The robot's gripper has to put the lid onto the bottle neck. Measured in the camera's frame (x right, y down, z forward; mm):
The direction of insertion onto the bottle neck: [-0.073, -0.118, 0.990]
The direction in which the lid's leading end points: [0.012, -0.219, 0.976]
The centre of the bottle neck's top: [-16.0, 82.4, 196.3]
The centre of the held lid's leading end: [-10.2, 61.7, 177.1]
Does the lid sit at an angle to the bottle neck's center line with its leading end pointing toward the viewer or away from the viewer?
Toward
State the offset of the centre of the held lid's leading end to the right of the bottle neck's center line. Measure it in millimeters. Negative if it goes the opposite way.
4.5
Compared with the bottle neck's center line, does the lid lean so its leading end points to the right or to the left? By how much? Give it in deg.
5° right
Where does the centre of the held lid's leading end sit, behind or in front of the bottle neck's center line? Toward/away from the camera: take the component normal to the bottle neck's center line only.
In front
